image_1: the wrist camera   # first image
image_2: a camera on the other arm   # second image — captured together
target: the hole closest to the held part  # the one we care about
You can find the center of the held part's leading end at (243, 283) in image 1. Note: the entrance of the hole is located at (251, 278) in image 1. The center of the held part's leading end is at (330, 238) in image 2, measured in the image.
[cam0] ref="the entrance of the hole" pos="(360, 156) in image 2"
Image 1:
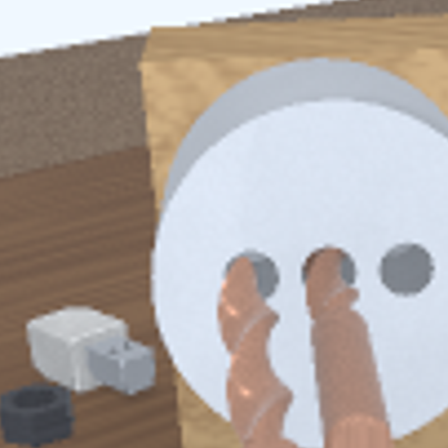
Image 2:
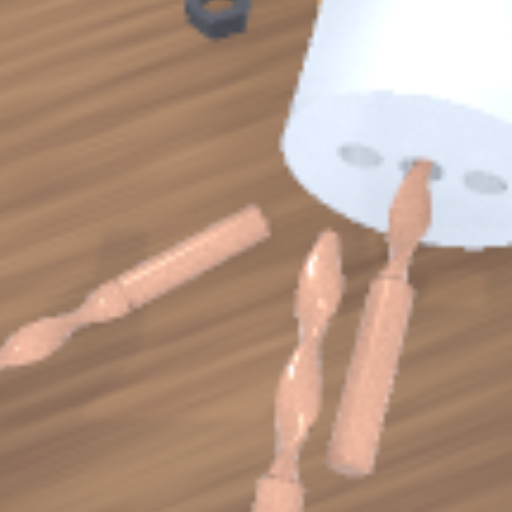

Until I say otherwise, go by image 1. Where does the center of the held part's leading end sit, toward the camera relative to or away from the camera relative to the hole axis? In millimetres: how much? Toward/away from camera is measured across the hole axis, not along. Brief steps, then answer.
Image 1: leading end at (243, 283), hole at (251, 278)
Image 2: leading end at (330, 238), hole at (360, 156)
Let g be the gap along the axis, d the offset away from image 1's camera, and s the offset to the right in image 1
s ≈ -1.0 mm
In image 1 it looks 0.7 mm out along the axis: 0.33 g + 0.94 d + 0.01 s = 0.7
In image 2 it looks 13.8 mm out along the axis: 0.87 g + 0.48 d - 0.02 s = 13.8
Solving: g = 19.1 mm, d = -6.0 mm
Answer: 6.0 mm toward
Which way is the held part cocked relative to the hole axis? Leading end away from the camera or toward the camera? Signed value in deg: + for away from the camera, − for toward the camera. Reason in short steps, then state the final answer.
If it were straight, the held part would be seen about 19° from end-on
It's seen about 26° from end-on
Its back end leans 26 - 19 = 7° away from the camera, so its leading end points toward the camera
Answer: -7
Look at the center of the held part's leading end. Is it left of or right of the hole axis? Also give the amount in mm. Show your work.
Leading end at (243, 283), hole at (251, 278)
Gap along the axis ≈ 19.1 mm
Pushed straight in, it lands at (243, 235)
Its miss has a component of 7.3 px left
Scale that way ≈ 7.31 px/mm
Offset = 7.3 / 7.31 = 1.0 mm
Answer: 1.0 mm left
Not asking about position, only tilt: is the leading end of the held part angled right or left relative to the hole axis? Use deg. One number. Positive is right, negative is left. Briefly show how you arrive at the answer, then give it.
Leading end at (243, 283)
30 mm back along its center line: (262, 410)
If it were straight, that would be at (244, 381)
The difference has a component of 17.7 px right
At about 9.54 px/mm, that's 17.7 / 9.54 = 1.9 mm
Its back end leans asin(1.9 / 30) = 4° that way, so its leading end points left
Answer: -4
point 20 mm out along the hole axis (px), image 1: (252, 331)
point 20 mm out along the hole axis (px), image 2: (332, 259)
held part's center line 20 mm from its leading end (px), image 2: (307, 356)
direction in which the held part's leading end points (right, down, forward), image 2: [0.18, -0.96, 0.22]
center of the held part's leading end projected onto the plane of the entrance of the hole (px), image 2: (357, 137)
